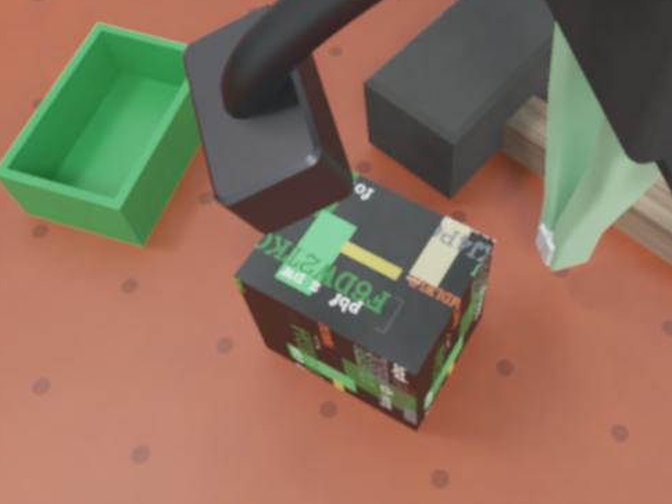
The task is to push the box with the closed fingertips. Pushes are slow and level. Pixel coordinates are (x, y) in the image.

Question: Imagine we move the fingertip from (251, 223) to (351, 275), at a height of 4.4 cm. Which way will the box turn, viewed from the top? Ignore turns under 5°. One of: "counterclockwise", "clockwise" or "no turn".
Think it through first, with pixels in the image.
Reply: In the image, it goes mostly right.
The center of mass is at (371, 298). Projected to the push's height, it's at (370, 288).
The push's line passes through the center of mass.
Pushing right, through the center of mass, slides it with almost no turn.
Answer: no turn
